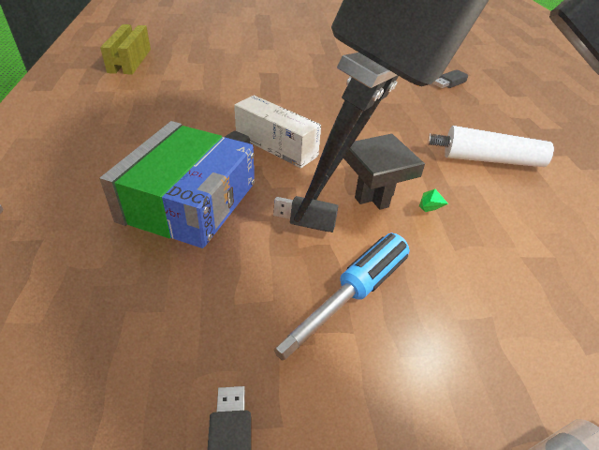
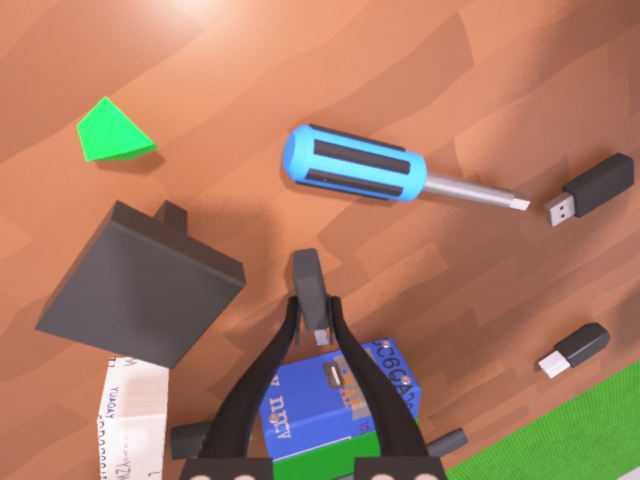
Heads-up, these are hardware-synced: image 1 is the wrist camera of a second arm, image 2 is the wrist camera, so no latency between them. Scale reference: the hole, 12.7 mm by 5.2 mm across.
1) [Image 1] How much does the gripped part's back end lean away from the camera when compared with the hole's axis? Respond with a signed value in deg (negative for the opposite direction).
5

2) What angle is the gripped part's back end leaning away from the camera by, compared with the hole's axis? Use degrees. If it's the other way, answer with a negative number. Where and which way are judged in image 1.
5

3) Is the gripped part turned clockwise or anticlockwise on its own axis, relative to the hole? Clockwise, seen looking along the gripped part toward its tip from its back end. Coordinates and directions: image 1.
Clockwise

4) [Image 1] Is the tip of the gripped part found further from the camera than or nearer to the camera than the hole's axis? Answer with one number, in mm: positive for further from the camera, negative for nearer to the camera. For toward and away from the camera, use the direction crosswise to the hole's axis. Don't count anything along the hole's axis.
2.9

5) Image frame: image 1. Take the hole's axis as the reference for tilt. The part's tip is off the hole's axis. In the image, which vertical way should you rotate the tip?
Up

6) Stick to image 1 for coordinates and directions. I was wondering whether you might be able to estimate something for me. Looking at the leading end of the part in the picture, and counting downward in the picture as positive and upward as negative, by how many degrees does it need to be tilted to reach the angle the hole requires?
-4°

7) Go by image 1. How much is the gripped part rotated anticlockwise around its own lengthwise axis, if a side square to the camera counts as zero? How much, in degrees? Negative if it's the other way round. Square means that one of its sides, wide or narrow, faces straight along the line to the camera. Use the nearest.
27

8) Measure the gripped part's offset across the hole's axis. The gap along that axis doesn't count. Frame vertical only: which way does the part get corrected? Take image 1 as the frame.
Toward the bottom

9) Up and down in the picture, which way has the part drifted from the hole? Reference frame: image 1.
Up
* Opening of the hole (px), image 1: [230, 197]
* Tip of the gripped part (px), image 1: [274, 206]
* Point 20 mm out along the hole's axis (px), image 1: [258, 205]
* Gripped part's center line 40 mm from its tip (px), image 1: [335, 218]
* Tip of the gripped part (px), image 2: [322, 333]
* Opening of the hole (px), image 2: [333, 374]
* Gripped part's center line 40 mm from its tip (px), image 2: [305, 263]
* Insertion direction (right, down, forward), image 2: [0.05, 0.82, 0.57]
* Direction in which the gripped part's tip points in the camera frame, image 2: [0.16, 0.79, 0.59]
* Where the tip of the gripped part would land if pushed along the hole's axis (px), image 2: [325, 376]
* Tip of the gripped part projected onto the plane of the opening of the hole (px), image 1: [233, 194]

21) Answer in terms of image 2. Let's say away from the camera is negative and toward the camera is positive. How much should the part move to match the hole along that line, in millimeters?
-0.9 mm
